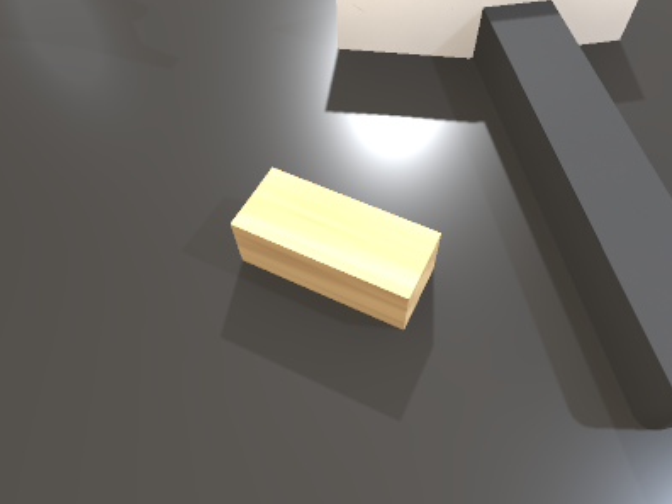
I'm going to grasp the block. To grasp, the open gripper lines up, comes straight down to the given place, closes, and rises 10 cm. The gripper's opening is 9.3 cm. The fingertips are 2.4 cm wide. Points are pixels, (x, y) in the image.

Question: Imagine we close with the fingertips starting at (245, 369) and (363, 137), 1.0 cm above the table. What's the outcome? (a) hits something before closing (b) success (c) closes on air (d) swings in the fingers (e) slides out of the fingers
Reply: b
